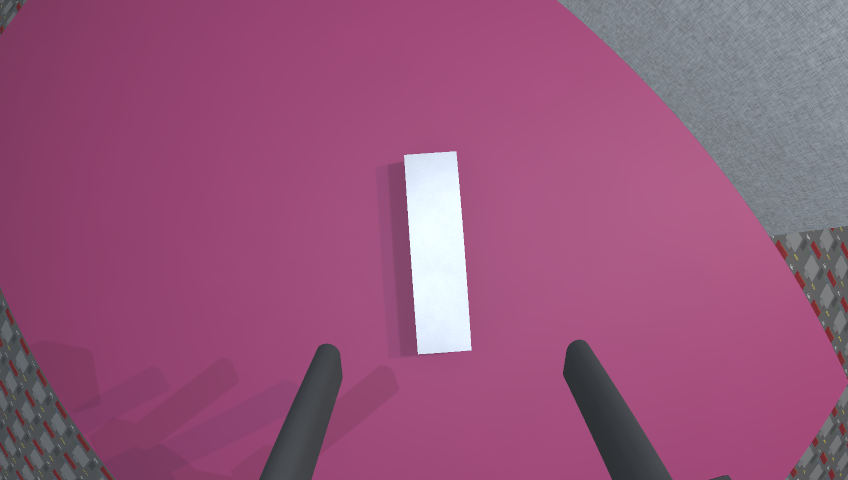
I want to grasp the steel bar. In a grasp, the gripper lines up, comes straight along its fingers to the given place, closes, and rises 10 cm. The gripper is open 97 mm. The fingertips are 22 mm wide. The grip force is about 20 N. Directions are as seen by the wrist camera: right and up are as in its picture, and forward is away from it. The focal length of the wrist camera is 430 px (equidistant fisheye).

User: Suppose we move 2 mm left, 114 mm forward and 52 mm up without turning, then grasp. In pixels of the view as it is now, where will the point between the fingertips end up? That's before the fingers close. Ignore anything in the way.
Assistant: (439, 242)

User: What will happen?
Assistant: It's held firmly, and lifts cleanly.
